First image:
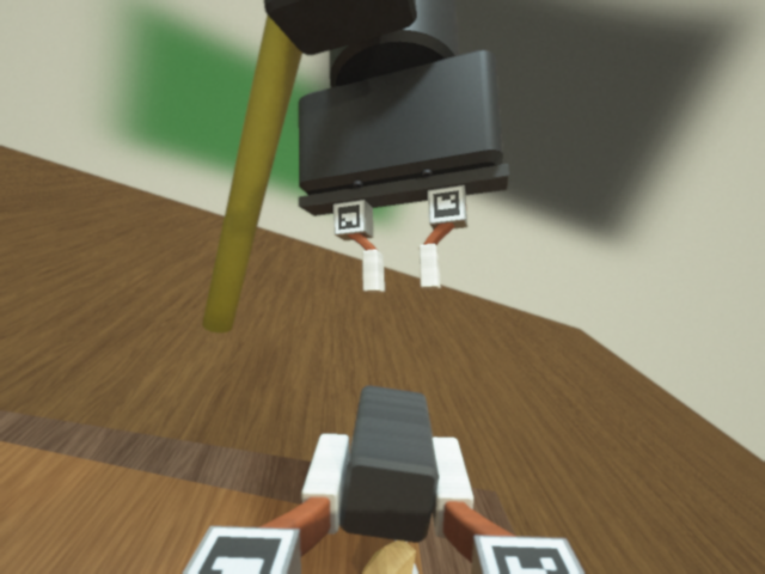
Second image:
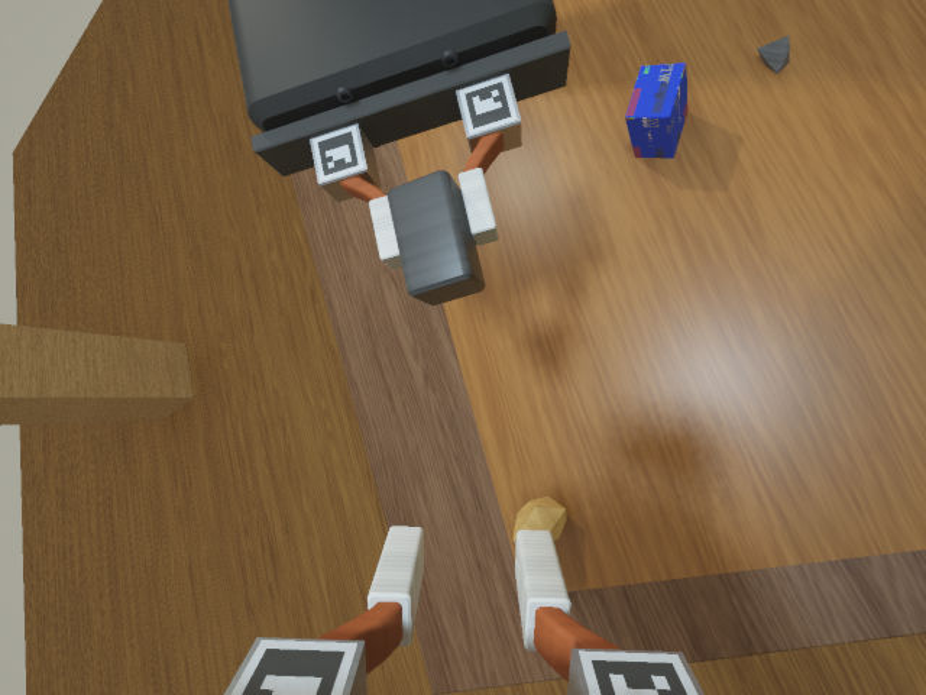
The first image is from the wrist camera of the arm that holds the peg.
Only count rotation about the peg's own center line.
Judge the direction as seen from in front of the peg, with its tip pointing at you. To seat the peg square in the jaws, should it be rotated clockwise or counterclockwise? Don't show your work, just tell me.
Clockwise
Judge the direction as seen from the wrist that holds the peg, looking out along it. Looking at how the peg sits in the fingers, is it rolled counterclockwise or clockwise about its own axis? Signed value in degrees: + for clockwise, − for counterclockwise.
7
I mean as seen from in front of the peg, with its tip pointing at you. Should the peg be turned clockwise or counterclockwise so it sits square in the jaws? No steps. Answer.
Clockwise
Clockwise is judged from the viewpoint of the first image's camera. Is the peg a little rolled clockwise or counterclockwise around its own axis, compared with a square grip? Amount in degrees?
Clockwise, 7 degrees
